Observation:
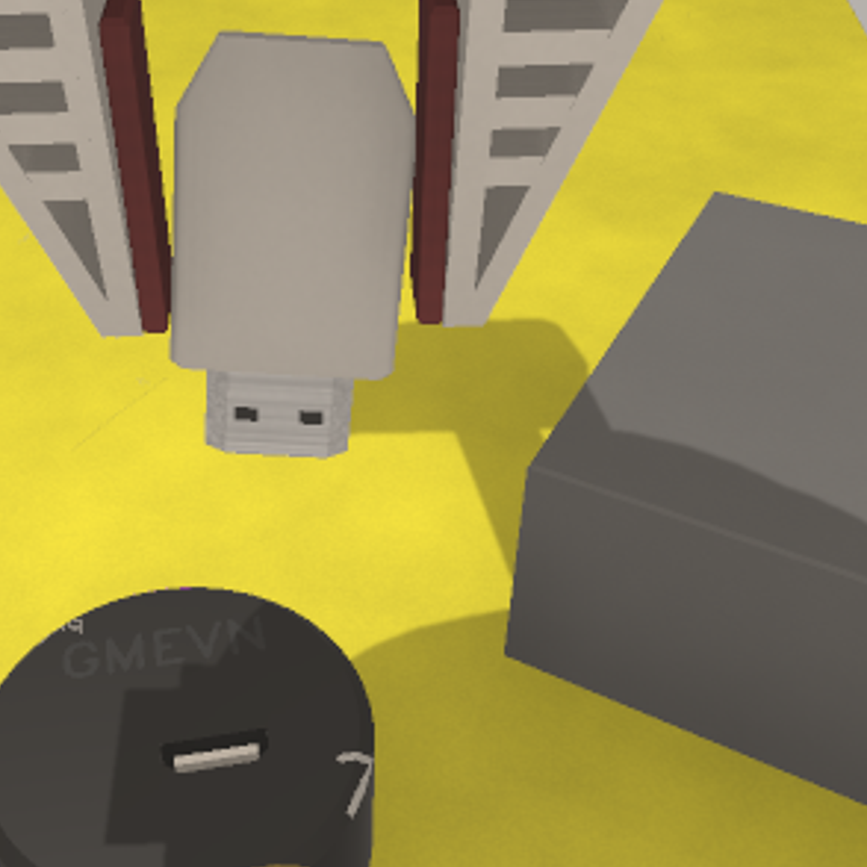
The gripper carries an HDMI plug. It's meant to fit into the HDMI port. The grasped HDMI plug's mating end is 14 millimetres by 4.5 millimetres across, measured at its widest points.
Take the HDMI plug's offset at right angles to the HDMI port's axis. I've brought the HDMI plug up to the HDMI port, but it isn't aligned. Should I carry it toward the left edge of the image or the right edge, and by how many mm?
The left edge, 10.1 mm

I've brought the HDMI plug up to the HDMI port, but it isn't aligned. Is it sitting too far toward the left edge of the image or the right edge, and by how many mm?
The right edge, 10.1 mm

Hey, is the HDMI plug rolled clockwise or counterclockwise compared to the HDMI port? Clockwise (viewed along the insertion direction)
Clockwise

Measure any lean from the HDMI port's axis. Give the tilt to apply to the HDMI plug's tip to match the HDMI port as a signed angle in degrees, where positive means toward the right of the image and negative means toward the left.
+7°

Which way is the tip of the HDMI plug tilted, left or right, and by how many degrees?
Left, 7 degrees

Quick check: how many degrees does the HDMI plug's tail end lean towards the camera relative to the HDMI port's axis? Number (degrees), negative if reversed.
-15

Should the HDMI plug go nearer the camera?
No

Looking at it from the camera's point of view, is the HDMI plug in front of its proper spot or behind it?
front
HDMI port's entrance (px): (215, 751)
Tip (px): (276, 447)
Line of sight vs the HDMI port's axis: 36°
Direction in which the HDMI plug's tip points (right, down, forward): [-0.07, 0.91, 0.42]
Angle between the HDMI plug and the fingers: 17°
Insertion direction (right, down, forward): [0.03, 0.76, 0.65]
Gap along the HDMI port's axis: 55.6 mm
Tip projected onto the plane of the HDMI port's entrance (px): (296, 775)
